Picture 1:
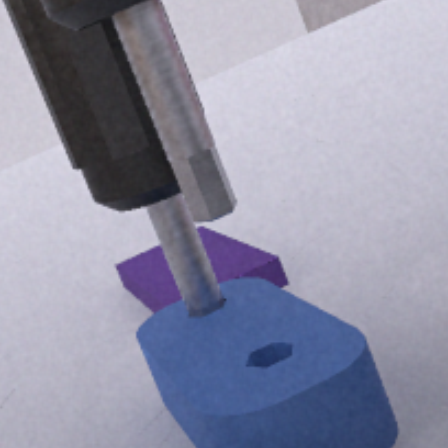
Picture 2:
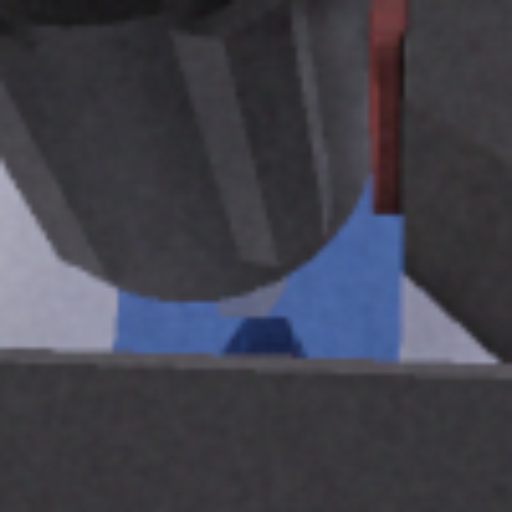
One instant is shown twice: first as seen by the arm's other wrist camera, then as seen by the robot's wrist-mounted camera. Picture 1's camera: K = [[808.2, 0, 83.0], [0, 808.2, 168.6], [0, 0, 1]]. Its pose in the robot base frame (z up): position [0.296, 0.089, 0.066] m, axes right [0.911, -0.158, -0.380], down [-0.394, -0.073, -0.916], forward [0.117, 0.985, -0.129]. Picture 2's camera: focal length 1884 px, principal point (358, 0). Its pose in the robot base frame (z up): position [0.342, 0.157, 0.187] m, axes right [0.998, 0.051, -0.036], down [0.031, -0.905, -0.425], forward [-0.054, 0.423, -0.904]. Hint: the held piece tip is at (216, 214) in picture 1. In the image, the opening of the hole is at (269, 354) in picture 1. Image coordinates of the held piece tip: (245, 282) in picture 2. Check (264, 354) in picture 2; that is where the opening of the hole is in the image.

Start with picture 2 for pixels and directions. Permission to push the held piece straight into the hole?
Yes. It's lined up and straight, so guide it straight in.
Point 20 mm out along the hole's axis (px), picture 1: (221, 233)
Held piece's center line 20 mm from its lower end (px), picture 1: (166, 87)
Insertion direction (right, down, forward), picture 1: [0.38, 0.92, 0.13]
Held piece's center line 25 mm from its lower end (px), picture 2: (213, 180)
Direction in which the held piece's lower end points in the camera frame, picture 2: [0.04, 0.42, 0.90]
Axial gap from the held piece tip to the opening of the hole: 23 mm
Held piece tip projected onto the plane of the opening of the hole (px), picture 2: (267, 353)
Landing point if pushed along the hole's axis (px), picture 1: (271, 353)
